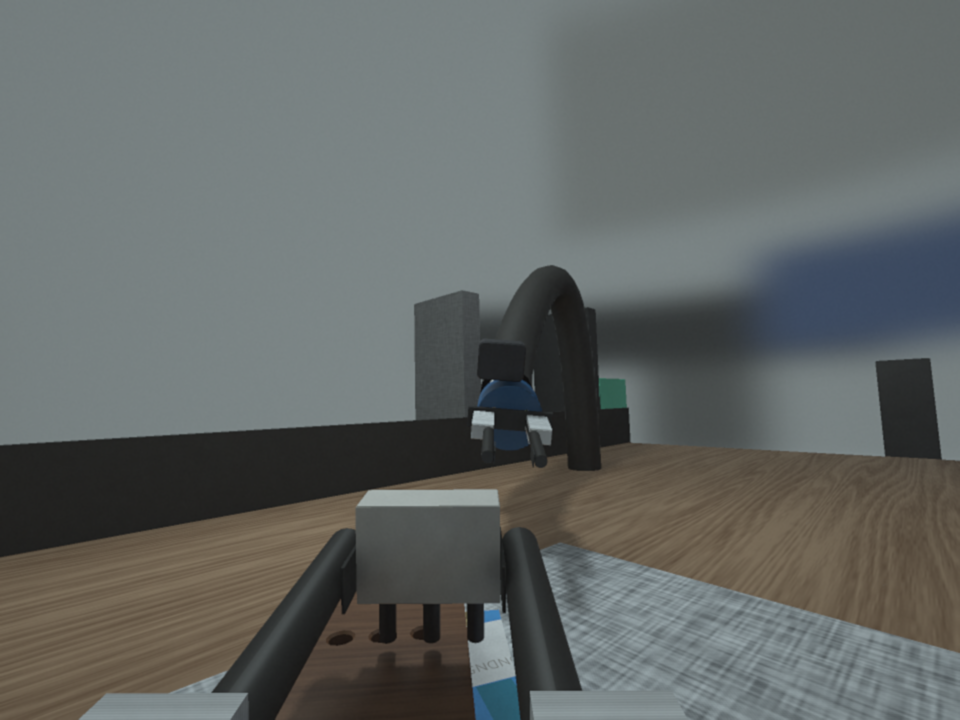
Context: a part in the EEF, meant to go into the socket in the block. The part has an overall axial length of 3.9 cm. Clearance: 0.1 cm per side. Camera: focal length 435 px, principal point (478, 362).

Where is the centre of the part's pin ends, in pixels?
(431, 637)
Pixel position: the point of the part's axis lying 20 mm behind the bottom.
(431, 566)
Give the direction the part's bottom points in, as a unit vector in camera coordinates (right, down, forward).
[0.01, 1.00, 0.04]
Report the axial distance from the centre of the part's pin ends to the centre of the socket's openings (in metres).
0.003
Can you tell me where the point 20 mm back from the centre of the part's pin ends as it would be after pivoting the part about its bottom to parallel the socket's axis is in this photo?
(430, 562)
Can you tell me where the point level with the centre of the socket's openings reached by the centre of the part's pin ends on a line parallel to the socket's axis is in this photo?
(432, 650)
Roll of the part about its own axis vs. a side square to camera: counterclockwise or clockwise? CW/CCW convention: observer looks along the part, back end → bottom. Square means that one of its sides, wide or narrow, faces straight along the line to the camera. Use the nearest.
clockwise
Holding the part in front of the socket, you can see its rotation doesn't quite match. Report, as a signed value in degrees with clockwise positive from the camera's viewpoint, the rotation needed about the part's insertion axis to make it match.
-5 degrees
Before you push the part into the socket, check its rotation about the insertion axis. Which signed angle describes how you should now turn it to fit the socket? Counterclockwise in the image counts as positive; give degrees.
+5°
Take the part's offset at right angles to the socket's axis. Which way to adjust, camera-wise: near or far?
Far.
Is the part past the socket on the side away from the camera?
No
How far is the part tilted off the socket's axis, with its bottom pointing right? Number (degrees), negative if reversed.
0
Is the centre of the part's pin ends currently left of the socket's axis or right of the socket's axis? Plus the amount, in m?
0.014 m right
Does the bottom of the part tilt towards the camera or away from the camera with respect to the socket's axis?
away
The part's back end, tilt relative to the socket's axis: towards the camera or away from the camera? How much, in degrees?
7° towards
